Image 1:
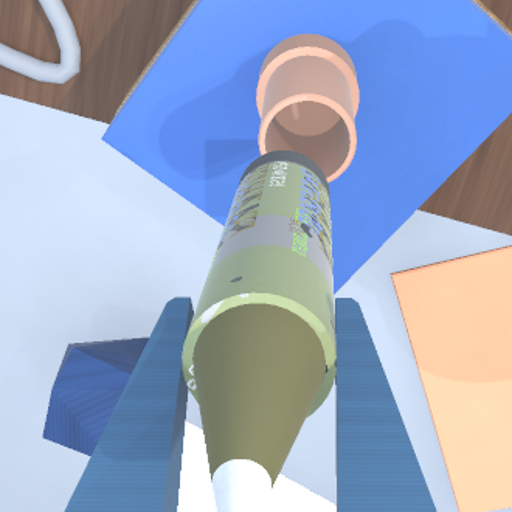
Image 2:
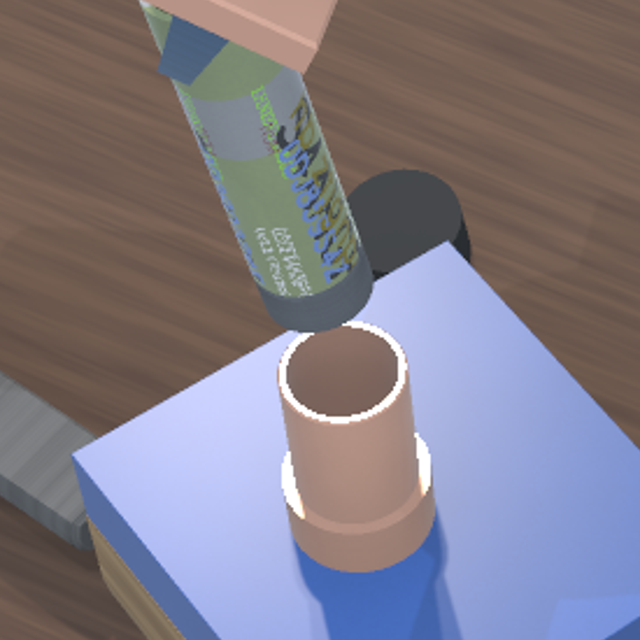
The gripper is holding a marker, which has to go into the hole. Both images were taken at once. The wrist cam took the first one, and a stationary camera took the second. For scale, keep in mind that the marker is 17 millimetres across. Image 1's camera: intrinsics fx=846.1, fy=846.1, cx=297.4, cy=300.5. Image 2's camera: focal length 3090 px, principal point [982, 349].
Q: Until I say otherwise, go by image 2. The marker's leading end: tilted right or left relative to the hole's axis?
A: right
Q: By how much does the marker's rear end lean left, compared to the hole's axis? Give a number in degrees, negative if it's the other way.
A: 8
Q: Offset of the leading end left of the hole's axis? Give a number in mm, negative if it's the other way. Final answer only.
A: 2
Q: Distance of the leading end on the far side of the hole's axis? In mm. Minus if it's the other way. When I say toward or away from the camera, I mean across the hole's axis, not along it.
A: -4
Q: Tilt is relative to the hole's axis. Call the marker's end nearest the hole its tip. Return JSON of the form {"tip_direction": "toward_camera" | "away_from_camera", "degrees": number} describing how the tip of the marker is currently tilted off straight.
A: {"tip_direction": "toward_camera", "degrees": 3}
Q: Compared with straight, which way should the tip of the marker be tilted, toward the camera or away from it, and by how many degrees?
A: Away from the camera, 3°
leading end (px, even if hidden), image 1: [283, 194]
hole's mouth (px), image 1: [307, 142]
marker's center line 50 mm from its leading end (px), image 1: [269, 296]
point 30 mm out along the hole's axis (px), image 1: [307, 202]
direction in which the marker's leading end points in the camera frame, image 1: [0.02, -0.38, 0.92]
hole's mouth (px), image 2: [342, 371]
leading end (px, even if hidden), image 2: [320, 293]
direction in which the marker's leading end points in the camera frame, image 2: [0.07, 0.60, 0.80]
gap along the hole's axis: 26 mm
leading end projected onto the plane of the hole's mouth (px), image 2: [334, 392]
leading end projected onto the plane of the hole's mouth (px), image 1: [287, 142]
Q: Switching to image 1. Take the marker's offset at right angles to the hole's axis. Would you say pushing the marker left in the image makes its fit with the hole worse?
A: Yes
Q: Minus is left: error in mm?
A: -4 mm
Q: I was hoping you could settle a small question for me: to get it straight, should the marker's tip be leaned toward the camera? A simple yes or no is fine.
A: Yes
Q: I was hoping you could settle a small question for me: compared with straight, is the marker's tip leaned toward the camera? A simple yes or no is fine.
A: No
